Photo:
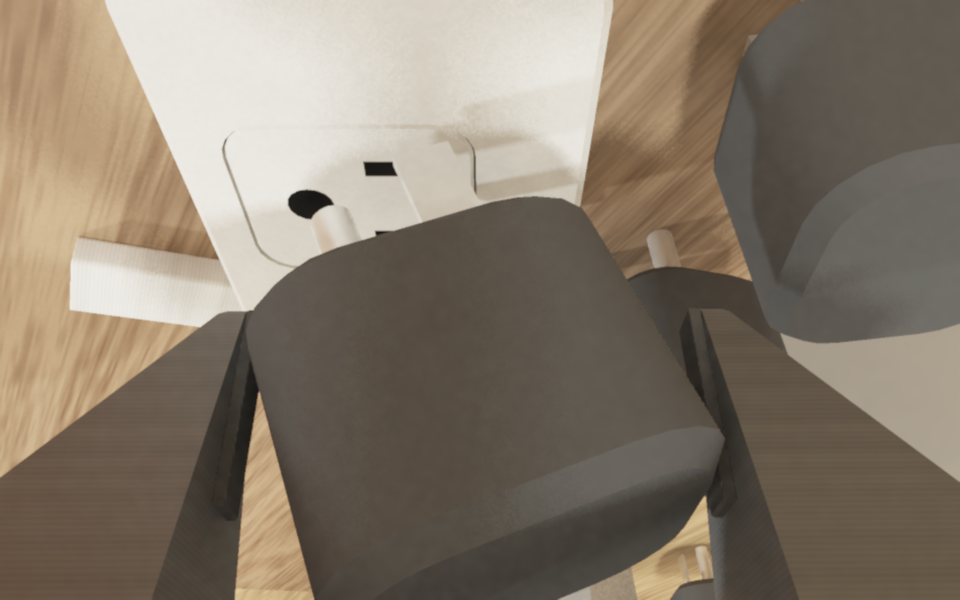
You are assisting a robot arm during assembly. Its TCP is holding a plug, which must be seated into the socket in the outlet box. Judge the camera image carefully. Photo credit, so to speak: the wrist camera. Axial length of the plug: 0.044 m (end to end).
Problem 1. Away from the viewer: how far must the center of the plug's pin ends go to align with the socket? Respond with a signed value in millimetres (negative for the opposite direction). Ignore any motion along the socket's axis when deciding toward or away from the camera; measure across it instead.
+7

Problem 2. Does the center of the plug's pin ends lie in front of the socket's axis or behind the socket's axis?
in front

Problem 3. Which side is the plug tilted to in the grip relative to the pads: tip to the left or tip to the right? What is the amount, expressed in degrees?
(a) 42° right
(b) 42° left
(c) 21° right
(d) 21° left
d

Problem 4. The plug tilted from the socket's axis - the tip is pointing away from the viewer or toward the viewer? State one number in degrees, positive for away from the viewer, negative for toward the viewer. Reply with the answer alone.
+5

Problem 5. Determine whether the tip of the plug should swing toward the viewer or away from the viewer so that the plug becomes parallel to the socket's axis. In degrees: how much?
toward, 5°

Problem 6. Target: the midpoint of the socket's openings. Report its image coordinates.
(358, 204)

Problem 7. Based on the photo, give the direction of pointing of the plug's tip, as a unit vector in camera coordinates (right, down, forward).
[-0.37, -0.76, 0.53]

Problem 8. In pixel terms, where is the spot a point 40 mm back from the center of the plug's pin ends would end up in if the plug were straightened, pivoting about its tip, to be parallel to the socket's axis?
(351, 558)

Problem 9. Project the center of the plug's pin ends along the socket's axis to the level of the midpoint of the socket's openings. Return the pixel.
(383, 169)
